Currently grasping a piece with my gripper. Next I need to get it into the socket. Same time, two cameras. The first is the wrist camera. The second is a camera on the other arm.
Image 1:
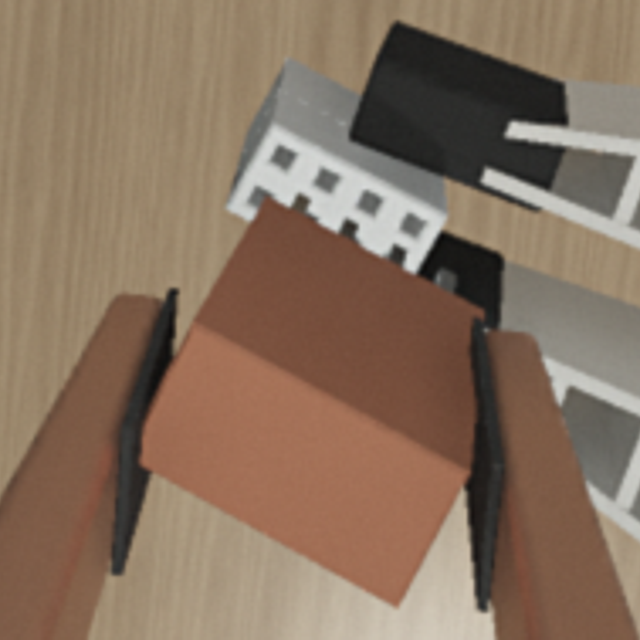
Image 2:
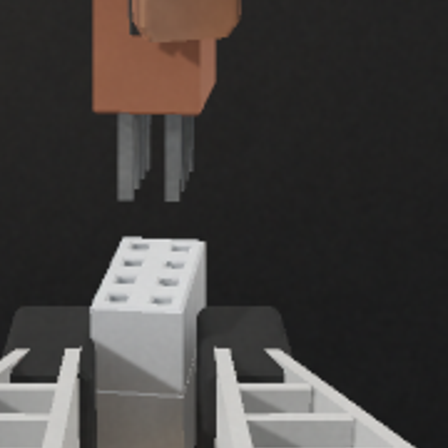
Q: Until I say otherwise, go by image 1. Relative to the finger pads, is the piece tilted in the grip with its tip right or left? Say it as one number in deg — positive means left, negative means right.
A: -7
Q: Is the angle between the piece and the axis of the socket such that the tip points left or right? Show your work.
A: Tip at (361, 263)
30 mm back along its center line: (309, 419)
If it were straight, that would be at (354, 444)
The difference has a component of 46.3 px left
At about 13.66 px/mm, that's 46.3 / 13.66 = 3.4 mm
Its back end leans asin(3.4 / 30) = 7° that way, so its tip points right
Answer: Right
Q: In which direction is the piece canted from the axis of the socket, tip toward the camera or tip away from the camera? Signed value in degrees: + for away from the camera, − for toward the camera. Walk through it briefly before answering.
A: If it were straight, the piece would be seen about 25° from end-on
It's seen about 23° from end-on
Its back end leans 25 - 23 = 2° toward the camera, so its tip points away from the camera
Answer: 2
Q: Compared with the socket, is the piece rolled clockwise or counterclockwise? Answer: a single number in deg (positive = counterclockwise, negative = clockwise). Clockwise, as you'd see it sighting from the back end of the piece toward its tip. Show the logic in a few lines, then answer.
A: Across its tip, its midline runs from (283, 221) to (440, 305)
Matched to the socket, that would run from (284, 218) to (439, 308)
So it's rolled about 2° counterclockwise
Answer: 2
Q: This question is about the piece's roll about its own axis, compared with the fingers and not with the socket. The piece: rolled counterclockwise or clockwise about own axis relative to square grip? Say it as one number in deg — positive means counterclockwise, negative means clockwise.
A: -21
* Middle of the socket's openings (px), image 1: (336, 213)
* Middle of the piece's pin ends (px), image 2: (157, 183)
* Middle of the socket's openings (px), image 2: (150, 271)
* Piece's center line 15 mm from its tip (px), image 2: (158, 52)
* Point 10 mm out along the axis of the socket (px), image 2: (148, 192)
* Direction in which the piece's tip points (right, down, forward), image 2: [0.00, 0.96, 0.30]
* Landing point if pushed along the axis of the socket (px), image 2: (159, 279)
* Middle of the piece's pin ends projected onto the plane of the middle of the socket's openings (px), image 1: (363, 212)
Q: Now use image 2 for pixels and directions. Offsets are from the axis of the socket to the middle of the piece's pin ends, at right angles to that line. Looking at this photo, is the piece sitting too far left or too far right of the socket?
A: It's sitting too far right.
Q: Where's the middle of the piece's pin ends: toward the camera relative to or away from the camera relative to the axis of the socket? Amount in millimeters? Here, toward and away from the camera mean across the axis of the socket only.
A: Toward, 2.6 mm
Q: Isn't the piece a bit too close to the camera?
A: Yes
